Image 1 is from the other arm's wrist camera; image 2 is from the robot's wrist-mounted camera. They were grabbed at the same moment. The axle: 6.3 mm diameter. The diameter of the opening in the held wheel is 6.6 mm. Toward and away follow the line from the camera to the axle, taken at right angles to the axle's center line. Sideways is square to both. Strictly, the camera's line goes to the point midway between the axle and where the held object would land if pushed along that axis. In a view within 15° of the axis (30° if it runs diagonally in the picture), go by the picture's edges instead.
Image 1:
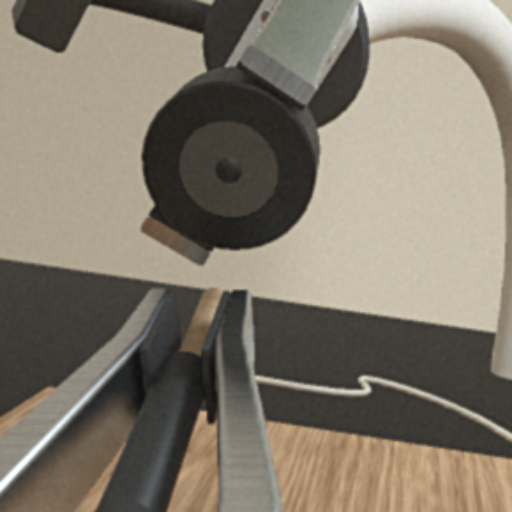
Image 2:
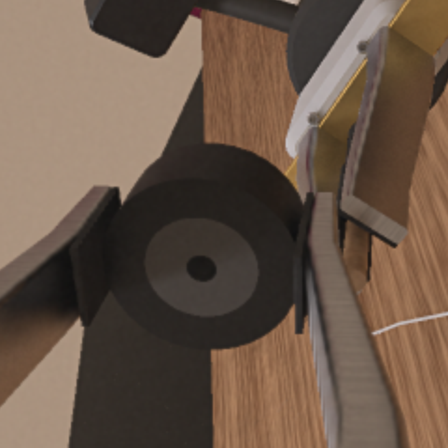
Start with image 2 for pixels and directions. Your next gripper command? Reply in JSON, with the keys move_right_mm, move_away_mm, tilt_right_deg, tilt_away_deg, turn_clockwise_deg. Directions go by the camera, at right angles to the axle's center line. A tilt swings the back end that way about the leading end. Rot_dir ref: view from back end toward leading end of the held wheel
{"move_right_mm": 34.2, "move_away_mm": 7.0, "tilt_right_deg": 0, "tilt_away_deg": 0, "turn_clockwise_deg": 0}
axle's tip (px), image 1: (214, 298)
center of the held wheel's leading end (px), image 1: (228, 170)
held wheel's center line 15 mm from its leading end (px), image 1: (237, 153)
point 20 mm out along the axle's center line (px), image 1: (226, 267)
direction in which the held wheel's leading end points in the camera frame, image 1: [-0.01, 0.44, -0.90]
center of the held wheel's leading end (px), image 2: (218, 225)
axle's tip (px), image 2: (353, 281)
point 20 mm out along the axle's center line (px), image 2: (349, 328)
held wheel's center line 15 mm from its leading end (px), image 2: (206, 257)
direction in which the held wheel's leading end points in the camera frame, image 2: [0.04, -0.44, 0.90]
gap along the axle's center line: 0.2 mm
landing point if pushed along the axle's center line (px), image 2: (218, 225)
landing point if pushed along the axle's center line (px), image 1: (228, 170)
